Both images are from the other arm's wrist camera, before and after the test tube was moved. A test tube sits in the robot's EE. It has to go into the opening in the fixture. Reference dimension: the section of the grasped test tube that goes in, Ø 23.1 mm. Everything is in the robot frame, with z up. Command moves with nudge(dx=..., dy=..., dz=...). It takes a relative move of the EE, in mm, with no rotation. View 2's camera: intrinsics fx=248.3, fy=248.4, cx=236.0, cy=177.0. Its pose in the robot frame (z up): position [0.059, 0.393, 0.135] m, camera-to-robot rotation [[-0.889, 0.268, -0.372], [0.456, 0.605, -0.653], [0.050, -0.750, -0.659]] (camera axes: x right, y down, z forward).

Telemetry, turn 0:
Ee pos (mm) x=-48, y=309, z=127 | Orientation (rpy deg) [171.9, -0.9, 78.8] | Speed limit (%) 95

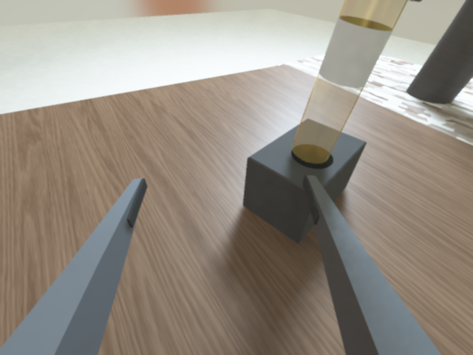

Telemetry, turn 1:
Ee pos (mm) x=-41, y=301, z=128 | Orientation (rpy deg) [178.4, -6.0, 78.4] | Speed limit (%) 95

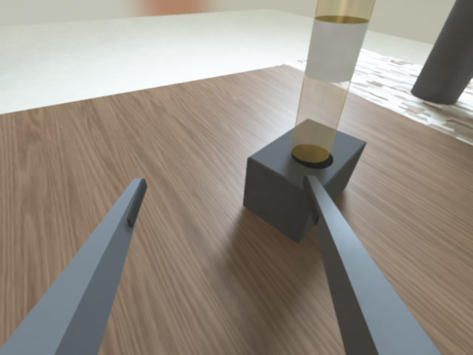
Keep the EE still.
nudge(dx=0, dy=0, dz=0)
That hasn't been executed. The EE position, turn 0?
x=-48, y=309, z=127
